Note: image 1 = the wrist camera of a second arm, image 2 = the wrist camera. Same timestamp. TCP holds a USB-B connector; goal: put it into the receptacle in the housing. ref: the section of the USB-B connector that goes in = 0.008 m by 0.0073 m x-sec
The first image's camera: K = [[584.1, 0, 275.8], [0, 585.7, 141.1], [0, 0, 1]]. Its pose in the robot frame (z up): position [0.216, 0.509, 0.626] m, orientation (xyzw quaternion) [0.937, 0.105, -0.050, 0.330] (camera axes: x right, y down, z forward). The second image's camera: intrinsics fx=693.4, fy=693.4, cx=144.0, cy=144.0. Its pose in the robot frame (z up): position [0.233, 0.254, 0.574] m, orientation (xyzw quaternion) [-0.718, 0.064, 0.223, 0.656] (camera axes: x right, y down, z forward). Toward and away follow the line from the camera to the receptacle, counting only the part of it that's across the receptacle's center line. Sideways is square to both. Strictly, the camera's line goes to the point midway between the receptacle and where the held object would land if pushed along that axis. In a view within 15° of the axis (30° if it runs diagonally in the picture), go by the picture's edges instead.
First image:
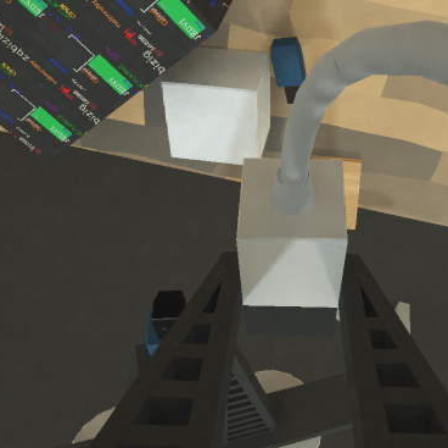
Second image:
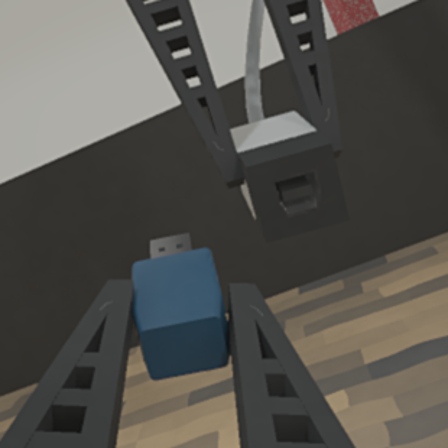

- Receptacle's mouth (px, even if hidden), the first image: [290, 297]
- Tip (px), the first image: [169, 304]
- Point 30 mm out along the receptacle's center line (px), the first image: [288, 351]
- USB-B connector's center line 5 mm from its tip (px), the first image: [172, 313]
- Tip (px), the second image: [173, 252]
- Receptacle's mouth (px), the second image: [298, 194]
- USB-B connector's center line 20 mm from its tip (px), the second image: [178, 299]
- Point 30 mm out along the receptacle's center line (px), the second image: [336, 246]
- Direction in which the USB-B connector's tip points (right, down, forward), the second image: [-0.01, -0.27, 0.96]
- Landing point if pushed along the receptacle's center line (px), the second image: [171, 237]
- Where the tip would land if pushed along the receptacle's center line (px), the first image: [163, 286]

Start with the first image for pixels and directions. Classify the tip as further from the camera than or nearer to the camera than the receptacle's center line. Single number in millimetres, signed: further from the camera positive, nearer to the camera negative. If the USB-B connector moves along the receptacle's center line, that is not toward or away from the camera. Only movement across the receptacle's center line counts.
7.9

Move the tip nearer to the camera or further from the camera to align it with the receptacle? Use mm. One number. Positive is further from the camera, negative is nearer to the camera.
-7.9

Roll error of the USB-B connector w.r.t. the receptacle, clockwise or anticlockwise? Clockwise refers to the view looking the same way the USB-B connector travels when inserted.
Clockwise

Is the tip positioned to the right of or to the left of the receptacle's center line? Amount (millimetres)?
27.5 mm left
